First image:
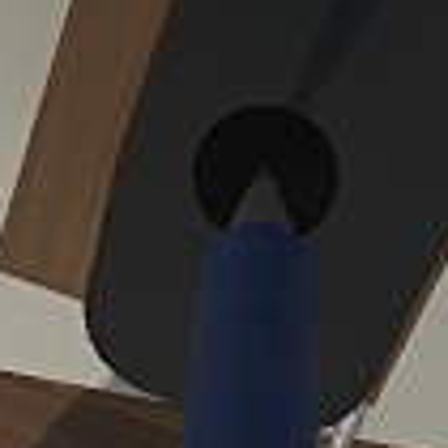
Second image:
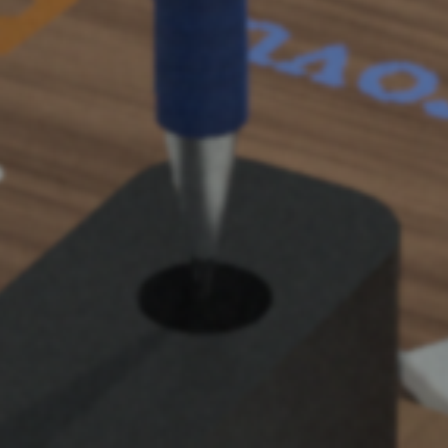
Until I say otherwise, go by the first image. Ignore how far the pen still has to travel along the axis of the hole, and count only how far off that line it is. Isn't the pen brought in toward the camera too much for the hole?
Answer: Yes
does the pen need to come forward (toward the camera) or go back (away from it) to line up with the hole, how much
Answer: back, 1 mm
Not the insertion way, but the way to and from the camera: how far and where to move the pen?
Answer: 1 mm farther from the camera
